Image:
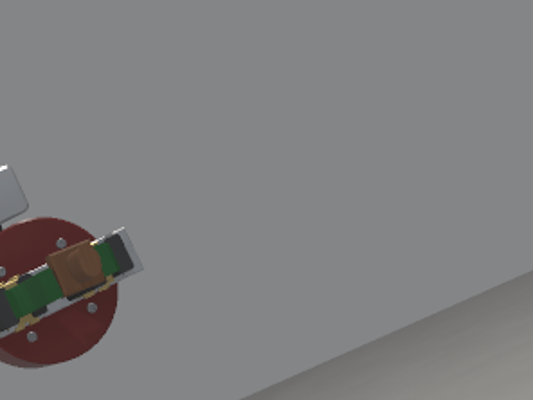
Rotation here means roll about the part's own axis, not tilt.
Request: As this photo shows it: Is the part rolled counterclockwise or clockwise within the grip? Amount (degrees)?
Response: 3 degrees clockwise
